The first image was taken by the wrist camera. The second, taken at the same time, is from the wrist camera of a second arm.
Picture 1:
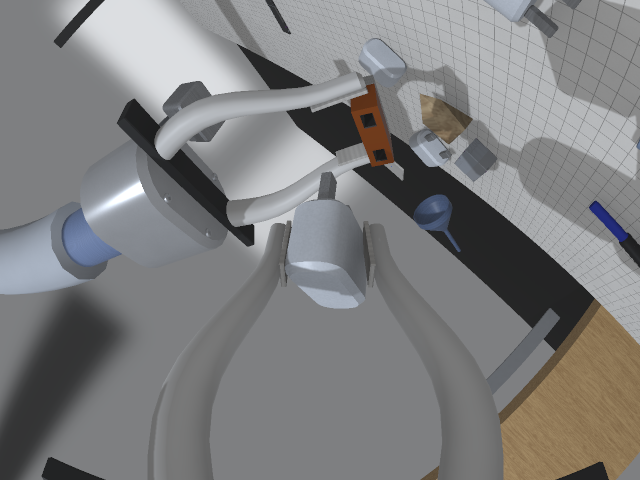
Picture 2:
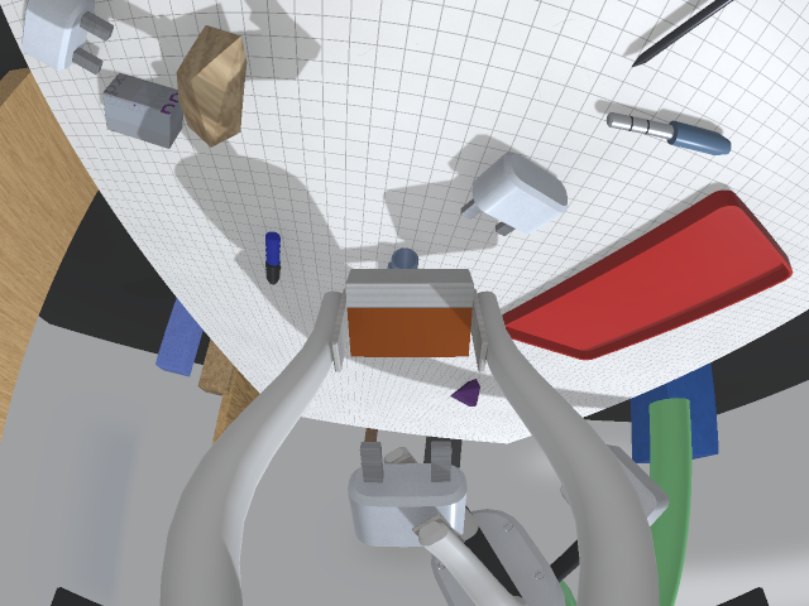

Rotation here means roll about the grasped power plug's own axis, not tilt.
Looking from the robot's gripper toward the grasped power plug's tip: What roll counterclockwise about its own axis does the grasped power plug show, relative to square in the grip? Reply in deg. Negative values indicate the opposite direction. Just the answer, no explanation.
20.3
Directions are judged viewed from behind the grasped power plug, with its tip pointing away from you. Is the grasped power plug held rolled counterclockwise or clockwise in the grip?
counterclockwise
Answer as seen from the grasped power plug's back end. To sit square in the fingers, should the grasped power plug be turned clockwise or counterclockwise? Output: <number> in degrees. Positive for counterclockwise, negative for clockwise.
-20.3
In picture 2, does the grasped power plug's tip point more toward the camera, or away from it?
toward
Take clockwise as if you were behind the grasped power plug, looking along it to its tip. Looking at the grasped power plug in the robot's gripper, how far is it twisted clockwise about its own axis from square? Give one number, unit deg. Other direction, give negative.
-20.3
